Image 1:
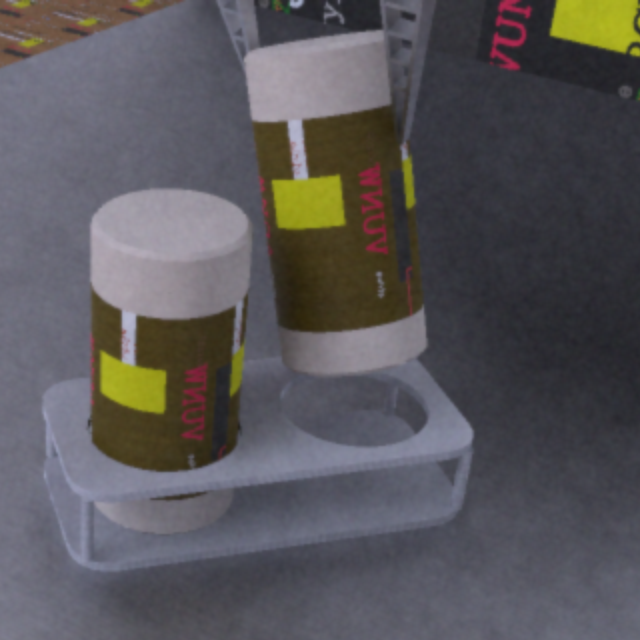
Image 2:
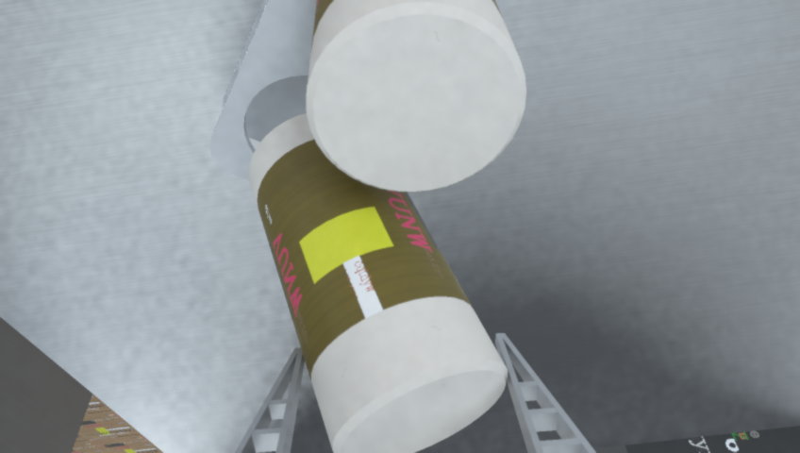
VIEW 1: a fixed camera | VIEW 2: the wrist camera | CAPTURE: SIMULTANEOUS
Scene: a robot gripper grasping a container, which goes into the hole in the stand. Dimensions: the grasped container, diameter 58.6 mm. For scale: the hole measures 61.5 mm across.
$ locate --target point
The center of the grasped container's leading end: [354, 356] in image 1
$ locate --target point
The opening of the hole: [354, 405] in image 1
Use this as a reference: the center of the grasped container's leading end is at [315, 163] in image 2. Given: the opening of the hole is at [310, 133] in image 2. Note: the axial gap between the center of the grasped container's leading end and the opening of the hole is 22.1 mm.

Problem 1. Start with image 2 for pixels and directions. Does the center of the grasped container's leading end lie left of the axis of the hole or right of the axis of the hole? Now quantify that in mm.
Right, 3 mm
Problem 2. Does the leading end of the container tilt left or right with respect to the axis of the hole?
Left
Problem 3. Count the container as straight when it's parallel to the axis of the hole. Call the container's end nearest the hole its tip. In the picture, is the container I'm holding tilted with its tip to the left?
Yes
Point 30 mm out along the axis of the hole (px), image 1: [363, 342]
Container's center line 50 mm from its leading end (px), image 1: [341, 234]
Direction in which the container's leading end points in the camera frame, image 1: [0.15, 0.93, 0.34]
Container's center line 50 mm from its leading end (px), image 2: [350, 245]
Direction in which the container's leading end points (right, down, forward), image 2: [-0.37, -0.71, 0.60]
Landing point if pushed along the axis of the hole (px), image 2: [317, 133]
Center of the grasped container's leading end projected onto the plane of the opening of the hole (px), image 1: [348, 402]
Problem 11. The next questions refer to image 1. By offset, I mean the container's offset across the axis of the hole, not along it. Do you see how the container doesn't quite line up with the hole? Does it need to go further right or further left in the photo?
It needs to go further right.
